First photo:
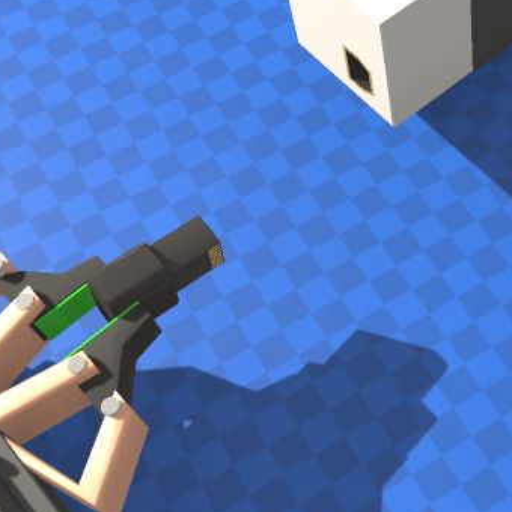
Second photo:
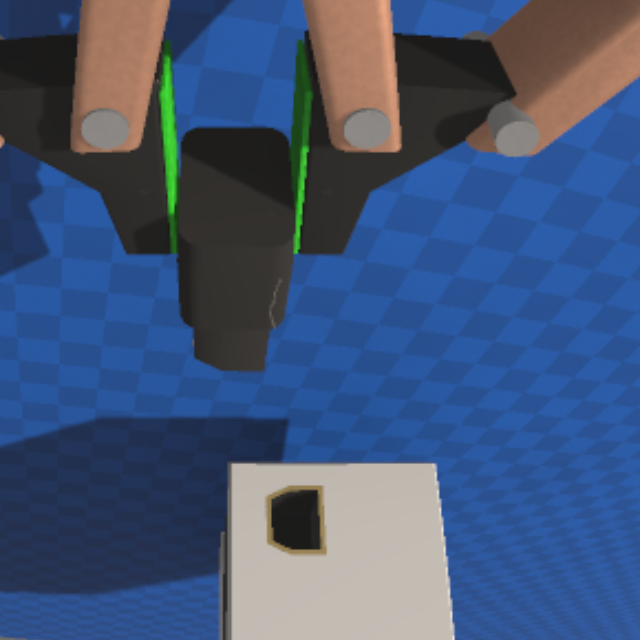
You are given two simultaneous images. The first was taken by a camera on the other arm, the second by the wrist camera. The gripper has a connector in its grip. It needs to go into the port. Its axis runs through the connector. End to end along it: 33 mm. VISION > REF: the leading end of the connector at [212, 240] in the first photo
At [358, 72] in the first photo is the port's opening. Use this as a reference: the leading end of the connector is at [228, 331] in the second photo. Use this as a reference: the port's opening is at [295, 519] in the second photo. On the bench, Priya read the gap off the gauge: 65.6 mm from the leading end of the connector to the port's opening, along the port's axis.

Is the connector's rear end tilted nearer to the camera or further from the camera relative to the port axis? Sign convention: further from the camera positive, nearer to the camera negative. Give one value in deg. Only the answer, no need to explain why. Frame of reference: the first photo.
-4

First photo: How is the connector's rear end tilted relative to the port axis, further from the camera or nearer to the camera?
Nearer

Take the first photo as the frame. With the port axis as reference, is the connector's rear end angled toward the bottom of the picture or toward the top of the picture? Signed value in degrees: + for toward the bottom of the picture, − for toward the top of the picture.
-4
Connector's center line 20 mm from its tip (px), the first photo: [148, 281]
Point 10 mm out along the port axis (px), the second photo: [300, 501]
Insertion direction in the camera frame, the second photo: [0.02, 0.49, 0.87]

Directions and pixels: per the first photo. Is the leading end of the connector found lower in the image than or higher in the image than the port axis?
Lower

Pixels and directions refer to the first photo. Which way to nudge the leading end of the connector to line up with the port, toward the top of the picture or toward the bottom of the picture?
Up

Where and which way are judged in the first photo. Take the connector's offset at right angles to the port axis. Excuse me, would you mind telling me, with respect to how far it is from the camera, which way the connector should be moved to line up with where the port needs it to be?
Farther from the camera
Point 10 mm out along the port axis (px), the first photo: [333, 90]
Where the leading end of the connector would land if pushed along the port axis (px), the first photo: [393, 109]
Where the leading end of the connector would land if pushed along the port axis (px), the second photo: [224, 505]
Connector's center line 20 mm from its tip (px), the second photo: [232, 250]

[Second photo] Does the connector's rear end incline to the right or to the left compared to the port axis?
Right

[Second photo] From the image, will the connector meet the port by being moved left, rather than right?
No
